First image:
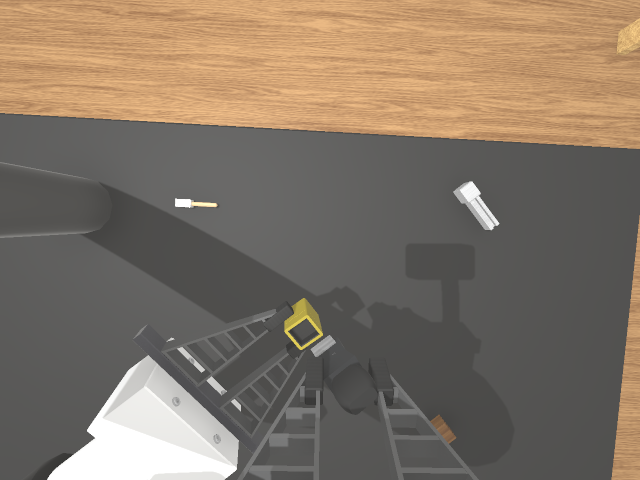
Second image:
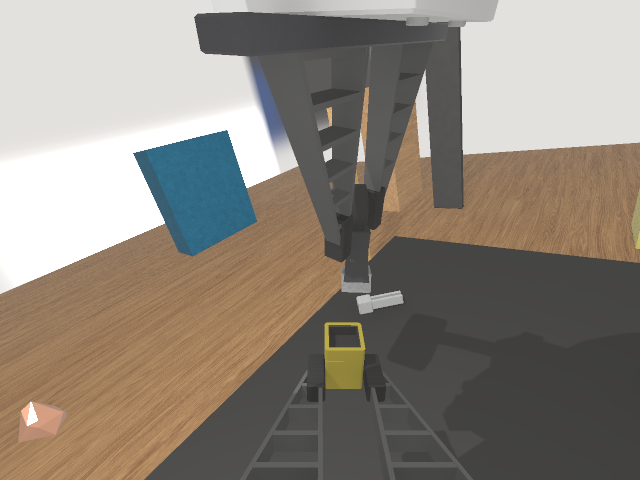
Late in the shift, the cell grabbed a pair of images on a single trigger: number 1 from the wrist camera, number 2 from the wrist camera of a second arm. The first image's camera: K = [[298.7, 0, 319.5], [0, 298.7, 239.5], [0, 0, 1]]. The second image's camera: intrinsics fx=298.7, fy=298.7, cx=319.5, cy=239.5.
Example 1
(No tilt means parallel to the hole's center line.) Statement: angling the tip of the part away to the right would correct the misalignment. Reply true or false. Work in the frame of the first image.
true

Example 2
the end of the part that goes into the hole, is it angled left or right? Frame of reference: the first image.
left

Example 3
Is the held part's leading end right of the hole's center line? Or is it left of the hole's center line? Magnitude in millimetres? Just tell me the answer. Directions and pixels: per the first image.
Right, 10 mm

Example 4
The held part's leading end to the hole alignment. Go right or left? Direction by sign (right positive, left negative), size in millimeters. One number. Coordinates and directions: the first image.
-10

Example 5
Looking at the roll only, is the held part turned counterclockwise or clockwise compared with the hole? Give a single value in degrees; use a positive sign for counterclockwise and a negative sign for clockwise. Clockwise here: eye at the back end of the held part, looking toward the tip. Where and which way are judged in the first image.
-5

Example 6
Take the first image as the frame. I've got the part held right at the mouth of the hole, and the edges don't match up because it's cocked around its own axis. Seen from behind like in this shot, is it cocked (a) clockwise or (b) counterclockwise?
a

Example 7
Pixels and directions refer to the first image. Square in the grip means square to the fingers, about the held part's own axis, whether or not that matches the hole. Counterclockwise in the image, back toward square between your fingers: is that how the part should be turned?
No

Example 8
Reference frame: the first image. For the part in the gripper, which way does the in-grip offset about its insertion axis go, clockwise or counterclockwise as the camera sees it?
counterclockwise

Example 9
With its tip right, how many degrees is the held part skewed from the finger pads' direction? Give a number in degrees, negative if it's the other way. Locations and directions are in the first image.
-19

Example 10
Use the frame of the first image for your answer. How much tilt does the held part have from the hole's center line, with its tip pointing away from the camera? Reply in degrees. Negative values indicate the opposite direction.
6

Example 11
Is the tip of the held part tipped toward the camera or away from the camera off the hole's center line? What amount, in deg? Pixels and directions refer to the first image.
Away, 6°
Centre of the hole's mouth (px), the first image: [303, 332]
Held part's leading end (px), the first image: [325, 350]
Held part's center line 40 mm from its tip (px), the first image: [357, 393]
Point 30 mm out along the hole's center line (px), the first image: [308, 365]
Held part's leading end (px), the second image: [355, 287]
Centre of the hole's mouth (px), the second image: [344, 335]
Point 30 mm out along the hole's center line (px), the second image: [346, 279]
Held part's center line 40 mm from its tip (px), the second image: [357, 197]
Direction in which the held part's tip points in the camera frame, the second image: [0.00, 0.98, 0.21]
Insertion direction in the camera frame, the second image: [0.00, 0.90, 0.43]
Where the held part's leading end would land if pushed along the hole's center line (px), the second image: [353, 322]
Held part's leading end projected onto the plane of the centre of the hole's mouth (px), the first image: [320, 330]
